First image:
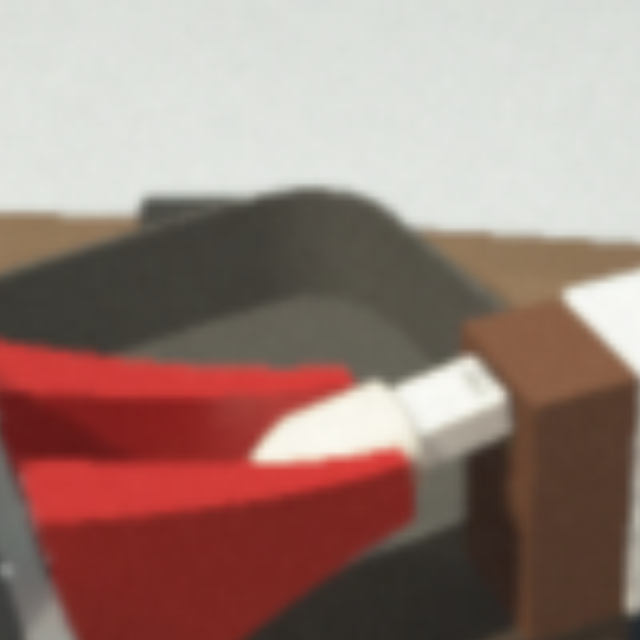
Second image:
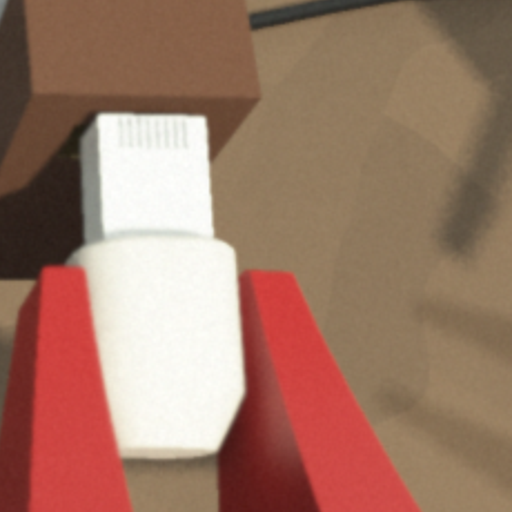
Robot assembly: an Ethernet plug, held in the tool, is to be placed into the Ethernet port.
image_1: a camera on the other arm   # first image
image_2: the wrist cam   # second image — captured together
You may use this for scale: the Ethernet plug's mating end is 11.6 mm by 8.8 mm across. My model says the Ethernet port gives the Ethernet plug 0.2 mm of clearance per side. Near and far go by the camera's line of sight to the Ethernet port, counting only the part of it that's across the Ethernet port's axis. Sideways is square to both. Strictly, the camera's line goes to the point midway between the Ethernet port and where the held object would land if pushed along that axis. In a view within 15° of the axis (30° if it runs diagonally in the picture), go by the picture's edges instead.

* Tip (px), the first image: [492, 393]
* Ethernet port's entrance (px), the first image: [495, 414]
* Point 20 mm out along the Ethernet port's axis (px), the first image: [375, 448]
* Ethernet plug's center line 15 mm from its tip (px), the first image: [403, 431]
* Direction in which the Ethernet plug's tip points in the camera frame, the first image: [0.88, -0.39, 0.28]
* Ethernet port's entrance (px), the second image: [117, 142]
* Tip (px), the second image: [141, 126]
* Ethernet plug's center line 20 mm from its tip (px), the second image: [150, 298]
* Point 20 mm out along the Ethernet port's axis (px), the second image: [135, 298]
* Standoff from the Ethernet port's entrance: 1 mm
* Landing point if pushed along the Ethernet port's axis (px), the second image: [140, 119]
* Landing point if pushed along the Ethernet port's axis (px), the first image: [498, 391]
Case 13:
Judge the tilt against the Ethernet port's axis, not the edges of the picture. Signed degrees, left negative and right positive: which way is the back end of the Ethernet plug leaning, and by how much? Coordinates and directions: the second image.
-3°
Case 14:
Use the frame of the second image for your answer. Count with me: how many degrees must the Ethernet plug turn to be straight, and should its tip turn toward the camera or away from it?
8 degrees, away from the camera.
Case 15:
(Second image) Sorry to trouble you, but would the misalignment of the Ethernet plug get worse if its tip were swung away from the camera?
No
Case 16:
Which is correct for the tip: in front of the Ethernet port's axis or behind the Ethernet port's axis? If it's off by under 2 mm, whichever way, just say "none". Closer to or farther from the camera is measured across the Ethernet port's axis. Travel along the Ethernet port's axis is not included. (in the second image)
In front
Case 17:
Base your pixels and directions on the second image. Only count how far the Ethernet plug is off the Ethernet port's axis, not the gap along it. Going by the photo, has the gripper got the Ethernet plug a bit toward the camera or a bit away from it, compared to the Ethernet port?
A bit toward the camera, 4 mm.
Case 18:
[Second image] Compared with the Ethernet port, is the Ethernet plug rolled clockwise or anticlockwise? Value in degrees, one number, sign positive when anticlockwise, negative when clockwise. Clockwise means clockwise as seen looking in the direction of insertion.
0
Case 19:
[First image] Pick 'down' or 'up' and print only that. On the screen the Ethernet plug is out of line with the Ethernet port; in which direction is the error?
up
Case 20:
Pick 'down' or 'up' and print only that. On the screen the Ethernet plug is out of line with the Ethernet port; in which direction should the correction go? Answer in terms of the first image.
down
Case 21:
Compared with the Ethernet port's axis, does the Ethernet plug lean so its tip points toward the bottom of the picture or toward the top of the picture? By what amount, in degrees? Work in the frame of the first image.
7° up
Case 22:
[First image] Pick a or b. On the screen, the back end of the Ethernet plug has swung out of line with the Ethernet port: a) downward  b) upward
a
